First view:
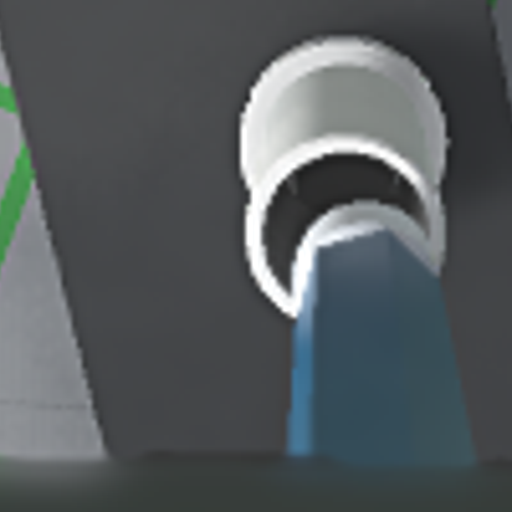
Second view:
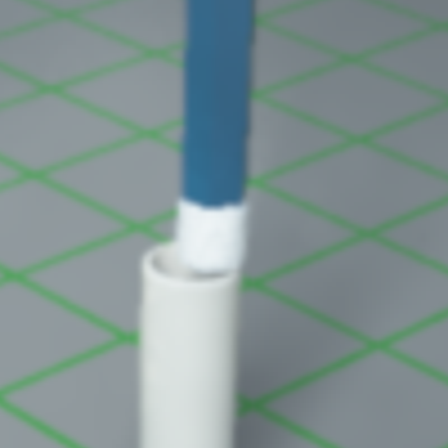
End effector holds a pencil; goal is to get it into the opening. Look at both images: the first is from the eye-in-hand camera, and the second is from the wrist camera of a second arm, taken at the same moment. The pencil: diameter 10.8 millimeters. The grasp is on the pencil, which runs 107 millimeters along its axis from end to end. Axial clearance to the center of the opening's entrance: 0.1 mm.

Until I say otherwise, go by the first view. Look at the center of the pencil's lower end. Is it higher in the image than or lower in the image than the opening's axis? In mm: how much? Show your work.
Leading end at [365, 268], opening at [346, 234]
Gap along the axis ≈ 0.1 mm
Pushed straight in, it lands at [365, 268]
Its miss has a component of 33.4 px down in the image
Scale that way ≈ 12.73 px/mm
Offset = 33.4 / 12.73 = 2.6 mm
Answer: lower, 2.6 mm
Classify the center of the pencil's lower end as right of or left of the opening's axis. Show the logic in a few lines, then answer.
Leading end at [365, 268], opening at [346, 234]
Gap along the axis ≈ 0.1 mm
Pushed straight in, it lands at [365, 268]
Its miss has a component of 19.8 px right
Scale that way ≈ 12.98 px/mm
Offset = 19.8 / 12.98 = 1.5 mm
Answer: right
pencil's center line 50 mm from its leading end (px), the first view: [377, 443]
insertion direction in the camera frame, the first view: [0.01, -0.20, 0.98]
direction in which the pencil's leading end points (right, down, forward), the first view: [0.01, -0.20, 0.98]
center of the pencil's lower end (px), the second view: [211, 261]
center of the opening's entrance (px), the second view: [192, 262]
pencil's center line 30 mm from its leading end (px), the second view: [218, 71]
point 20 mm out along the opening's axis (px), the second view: [196, 138]
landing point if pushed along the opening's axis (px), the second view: [211, 261]
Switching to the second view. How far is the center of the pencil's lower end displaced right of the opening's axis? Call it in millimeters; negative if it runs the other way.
+3.0
